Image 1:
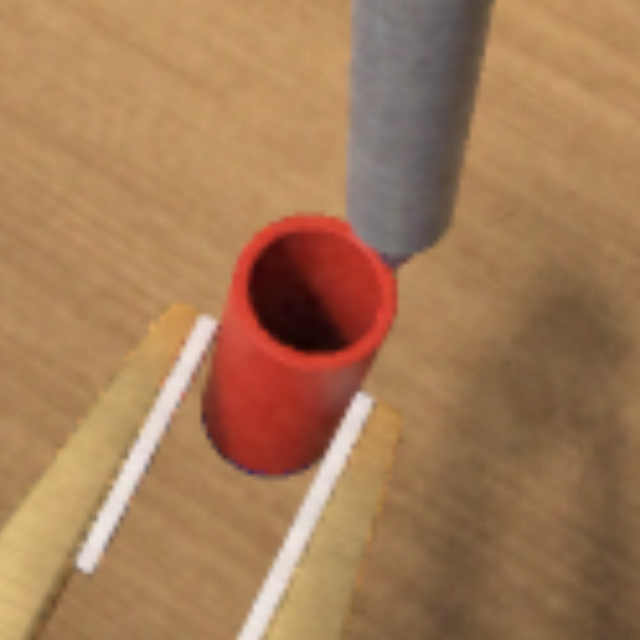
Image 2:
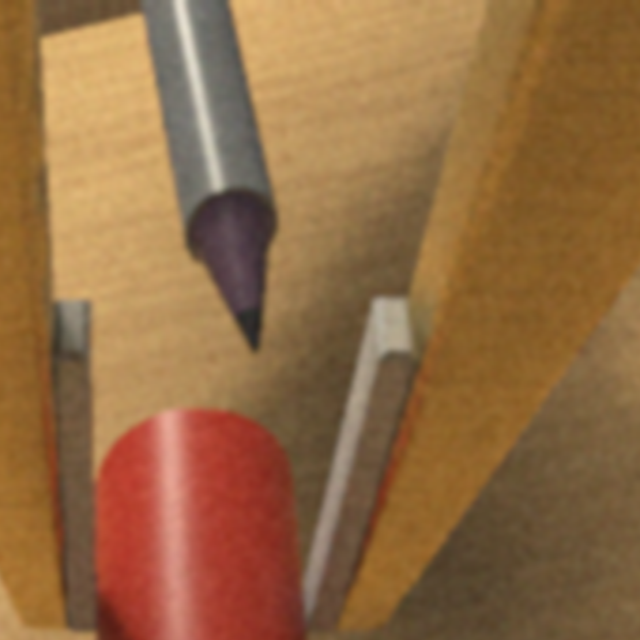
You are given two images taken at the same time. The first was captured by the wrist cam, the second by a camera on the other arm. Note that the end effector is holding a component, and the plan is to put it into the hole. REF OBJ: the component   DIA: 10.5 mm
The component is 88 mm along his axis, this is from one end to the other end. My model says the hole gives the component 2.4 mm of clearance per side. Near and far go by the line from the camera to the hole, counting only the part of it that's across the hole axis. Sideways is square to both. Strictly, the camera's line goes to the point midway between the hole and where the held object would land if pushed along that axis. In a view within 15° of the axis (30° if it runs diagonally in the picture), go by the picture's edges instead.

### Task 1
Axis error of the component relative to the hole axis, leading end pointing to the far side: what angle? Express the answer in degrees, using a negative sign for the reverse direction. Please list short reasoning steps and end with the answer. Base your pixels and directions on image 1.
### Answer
If it were straight, the component would be seen about 25° from end-on
It's seen about 21° from end-on
Its back end leans 25 - 21 = 4° to the near side, so its leading end points to the far side
Final answer: 4

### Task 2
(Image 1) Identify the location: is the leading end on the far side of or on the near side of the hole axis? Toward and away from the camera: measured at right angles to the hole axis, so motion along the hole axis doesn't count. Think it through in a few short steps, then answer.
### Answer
Image 1: leading end at [392, 267], hole at [316, 289]
Image 2: leading end at [255, 349], hole at [193, 484]
Let g be the gap along the axis, d the offset away from image 1's camera, and s the offset to the right in image 1
s ≈ 6.8 mm
In image 1 it looks 4.9 mm out along the axis: 0.4 g + 0.92 d - 0.04 s = 4.9
In image 2 it looks 12.9 mm out along the axis: 0.69 g - 0.72 d - 0.1 s = 12.9
Solving: g = 17.6 mm, d = -2.0 mm
Final answer: Near side

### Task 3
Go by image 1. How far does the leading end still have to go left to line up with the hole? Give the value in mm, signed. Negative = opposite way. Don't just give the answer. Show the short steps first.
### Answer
Leading end at [392, 267], hole at [316, 289]
Gap along the axis ≈ 17.7 mm
Pushed straight in, it lands at [364, 327]
Its miss has a component of 59.3 px right
Scale that way ≈ 8.78 px/mm
Offset = 59.3 / 8.78 = 6.8 mm
Final answer: 6.8
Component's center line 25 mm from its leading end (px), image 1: [403, 172]
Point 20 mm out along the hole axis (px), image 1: [343, 217]
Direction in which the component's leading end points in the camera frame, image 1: [0.01, 0.35, 0.94]
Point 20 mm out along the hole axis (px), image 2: [188, 347]
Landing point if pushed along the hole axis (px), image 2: [265, 471]

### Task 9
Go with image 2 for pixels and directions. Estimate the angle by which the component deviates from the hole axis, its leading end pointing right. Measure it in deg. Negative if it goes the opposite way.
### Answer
6

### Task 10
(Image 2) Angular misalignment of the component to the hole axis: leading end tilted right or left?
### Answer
Right
